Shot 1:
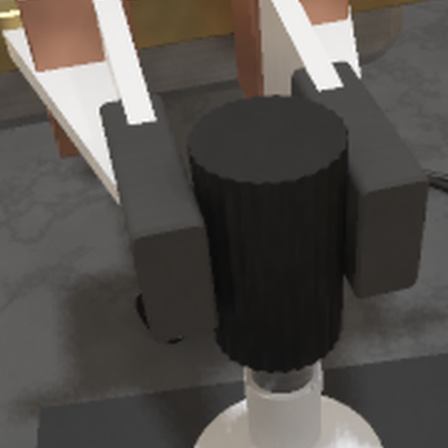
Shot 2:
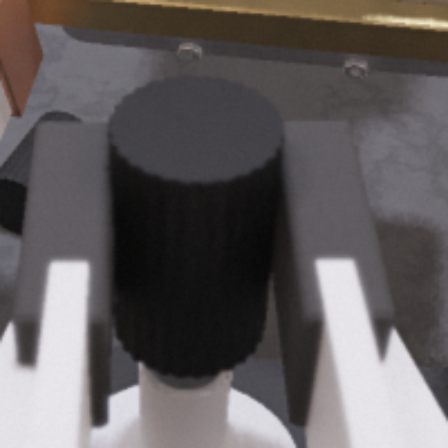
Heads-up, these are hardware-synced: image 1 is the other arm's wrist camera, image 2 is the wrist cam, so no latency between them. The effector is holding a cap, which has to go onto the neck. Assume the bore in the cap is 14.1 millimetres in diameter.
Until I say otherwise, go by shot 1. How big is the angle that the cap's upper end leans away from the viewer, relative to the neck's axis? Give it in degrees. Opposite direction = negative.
0
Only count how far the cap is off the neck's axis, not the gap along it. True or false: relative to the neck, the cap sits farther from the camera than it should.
True
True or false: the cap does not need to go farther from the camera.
True
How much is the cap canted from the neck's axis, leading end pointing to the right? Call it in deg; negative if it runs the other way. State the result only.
0
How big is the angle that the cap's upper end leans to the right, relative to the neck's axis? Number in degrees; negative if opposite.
0
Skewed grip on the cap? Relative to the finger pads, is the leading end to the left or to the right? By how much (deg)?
0°
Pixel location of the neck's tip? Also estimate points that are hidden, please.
(282, 369)
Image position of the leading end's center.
(277, 325)
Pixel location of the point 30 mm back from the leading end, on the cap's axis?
(267, 141)
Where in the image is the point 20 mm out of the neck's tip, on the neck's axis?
(277, 268)
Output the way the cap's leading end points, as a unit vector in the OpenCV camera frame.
[0.05, 0.64, 0.76]
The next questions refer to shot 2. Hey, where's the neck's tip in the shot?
(185, 360)
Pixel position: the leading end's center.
(189, 321)
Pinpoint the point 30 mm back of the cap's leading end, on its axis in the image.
(196, 130)
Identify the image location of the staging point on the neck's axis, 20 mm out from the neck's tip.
(190, 251)
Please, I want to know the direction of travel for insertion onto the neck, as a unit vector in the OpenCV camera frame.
[0.00, 0.85, 0.53]
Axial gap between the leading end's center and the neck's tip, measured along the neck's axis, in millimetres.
8.6 mm
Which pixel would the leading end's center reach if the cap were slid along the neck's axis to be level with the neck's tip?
(187, 365)
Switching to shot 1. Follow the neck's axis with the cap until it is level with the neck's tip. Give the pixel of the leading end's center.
(279, 365)
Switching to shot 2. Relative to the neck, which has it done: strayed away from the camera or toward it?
toward
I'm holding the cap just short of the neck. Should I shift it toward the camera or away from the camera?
I should shift it away from the camera.
